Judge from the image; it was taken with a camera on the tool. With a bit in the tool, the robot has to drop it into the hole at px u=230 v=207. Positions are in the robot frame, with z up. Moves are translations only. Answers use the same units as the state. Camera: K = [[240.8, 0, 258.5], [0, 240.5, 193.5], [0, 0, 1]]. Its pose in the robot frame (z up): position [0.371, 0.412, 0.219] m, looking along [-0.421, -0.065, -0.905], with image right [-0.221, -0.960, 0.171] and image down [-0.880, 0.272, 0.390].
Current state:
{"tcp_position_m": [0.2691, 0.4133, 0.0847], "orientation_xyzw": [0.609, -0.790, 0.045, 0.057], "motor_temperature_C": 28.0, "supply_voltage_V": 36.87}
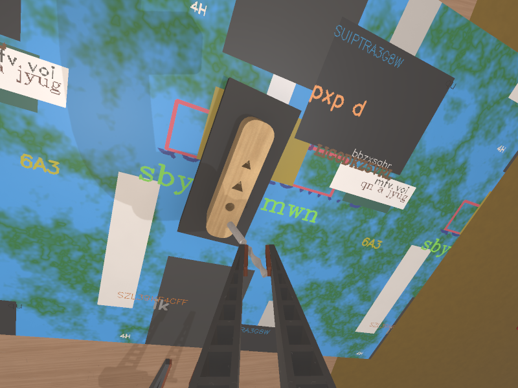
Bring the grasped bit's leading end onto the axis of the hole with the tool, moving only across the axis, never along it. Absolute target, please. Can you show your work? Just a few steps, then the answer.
Now at [0.2691, 0.4133, 0.0847]
Move by [0.0143, -0.0042, 0.0000]
x: 0.2691 + 0.0143 = 0.2834
y: 0.4133 - 0.0042 = 0.4091
z: 0.0847 + 0.0000 = 0.0847
So: [0.2834, 0.4091, 0.0847]
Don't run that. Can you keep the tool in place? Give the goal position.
[0.2691, 0.4133, 0.0847]
